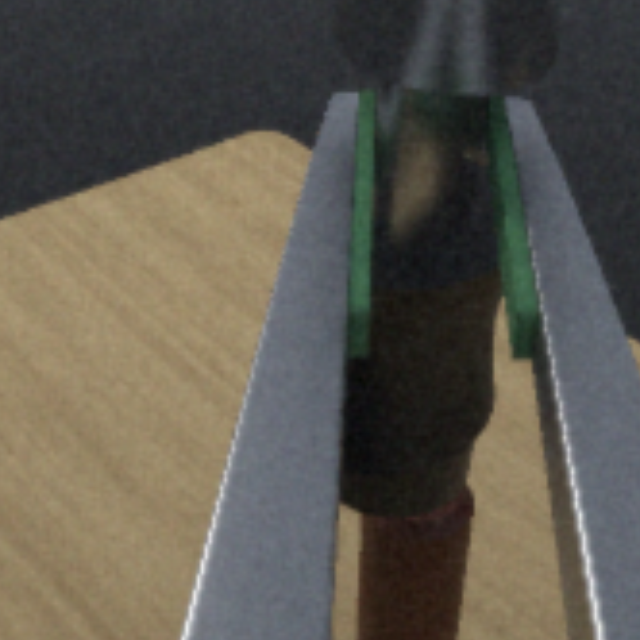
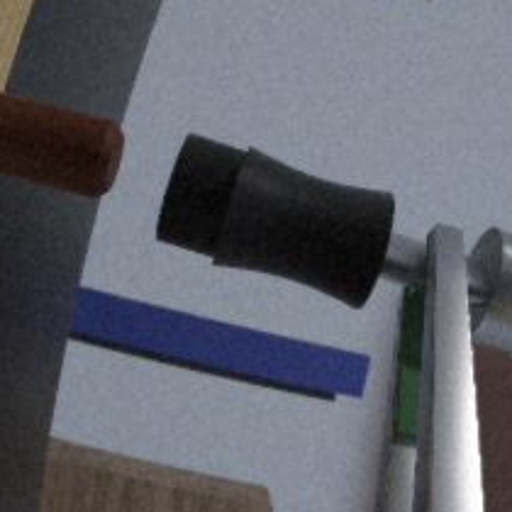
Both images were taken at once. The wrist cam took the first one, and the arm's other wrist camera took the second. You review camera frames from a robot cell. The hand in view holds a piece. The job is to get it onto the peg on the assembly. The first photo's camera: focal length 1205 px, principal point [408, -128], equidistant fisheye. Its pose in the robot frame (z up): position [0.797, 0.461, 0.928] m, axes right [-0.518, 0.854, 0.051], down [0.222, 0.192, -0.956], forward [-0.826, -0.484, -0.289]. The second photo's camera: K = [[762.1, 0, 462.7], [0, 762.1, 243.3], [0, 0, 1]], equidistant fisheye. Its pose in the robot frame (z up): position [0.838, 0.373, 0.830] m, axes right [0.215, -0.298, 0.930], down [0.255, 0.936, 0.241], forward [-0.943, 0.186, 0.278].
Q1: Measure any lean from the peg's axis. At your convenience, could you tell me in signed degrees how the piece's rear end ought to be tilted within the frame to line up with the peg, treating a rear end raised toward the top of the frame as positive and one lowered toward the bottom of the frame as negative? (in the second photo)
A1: +3.4°
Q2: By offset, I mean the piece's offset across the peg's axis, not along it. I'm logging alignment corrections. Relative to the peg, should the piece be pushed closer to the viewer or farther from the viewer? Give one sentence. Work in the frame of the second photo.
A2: It should be pushed farther from the viewer.
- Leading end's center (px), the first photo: [388, 460]
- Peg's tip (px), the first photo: [419, 491]
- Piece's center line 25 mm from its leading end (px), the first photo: [408, 317]
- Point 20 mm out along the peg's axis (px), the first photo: [427, 389]
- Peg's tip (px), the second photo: [115, 162]
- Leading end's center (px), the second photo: [172, 186]
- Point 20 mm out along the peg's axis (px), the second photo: [210, 187]
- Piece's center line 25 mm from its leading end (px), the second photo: [297, 226]
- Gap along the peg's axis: 13.5 mm
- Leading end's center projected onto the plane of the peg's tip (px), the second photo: [105, 168]
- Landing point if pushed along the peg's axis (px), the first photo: [384, 527]
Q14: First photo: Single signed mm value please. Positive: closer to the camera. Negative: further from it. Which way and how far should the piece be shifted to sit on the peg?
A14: -7.5
